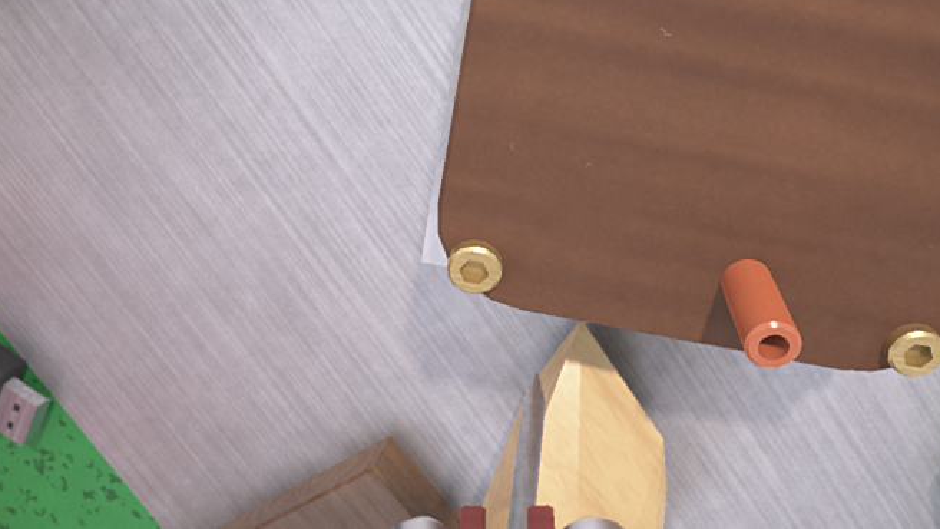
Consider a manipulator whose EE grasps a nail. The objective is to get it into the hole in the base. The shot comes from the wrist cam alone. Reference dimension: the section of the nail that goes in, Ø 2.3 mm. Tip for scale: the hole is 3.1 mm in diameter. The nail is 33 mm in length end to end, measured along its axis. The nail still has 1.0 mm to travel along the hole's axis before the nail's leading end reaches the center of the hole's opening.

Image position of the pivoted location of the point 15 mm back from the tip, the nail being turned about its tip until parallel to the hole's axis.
(532, 491)
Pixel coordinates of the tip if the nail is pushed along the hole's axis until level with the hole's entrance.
(537, 368)
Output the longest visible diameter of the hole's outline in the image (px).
32 px
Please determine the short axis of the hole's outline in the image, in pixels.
25 px
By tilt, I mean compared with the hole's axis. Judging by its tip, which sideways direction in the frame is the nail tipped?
Right
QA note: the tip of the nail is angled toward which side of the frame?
Right
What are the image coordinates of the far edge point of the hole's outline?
(775, 360)
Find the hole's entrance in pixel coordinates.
(773, 347)
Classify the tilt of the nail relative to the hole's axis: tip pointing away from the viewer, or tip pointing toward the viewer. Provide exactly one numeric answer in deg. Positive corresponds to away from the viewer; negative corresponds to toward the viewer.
-9
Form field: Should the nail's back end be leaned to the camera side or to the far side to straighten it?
The back end should be leaned 9° to the camera side.
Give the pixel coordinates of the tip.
(537, 374)
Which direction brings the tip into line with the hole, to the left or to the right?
Right
